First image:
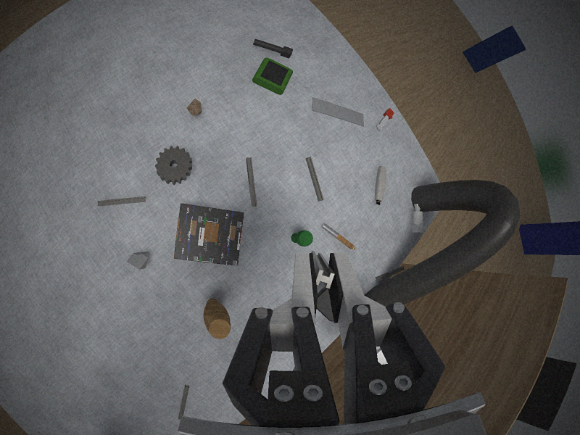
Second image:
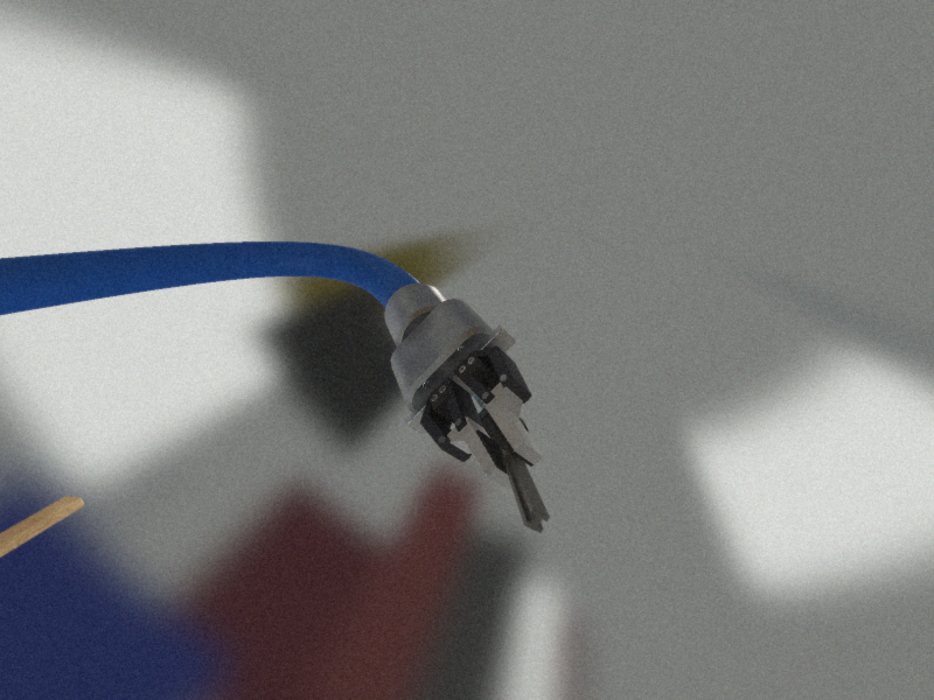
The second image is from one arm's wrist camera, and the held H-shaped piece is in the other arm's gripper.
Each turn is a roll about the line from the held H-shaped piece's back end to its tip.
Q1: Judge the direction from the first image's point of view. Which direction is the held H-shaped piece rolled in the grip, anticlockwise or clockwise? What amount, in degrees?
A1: Clockwise, 17°

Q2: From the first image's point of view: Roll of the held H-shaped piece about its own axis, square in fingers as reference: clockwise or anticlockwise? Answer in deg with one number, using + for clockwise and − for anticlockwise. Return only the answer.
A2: +17

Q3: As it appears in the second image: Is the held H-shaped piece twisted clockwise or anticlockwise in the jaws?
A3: Anticlockwise
